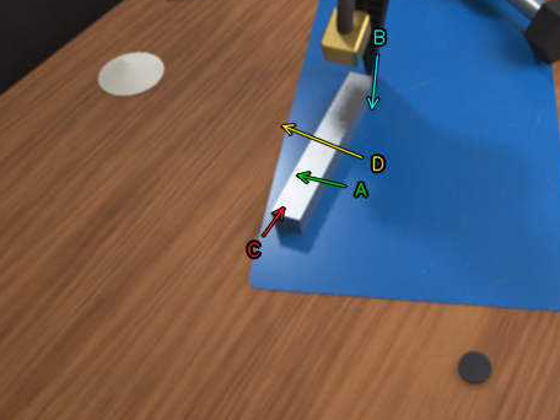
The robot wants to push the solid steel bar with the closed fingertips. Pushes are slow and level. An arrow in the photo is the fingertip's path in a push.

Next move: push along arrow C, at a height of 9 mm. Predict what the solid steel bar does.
It slides along with almost no turn.
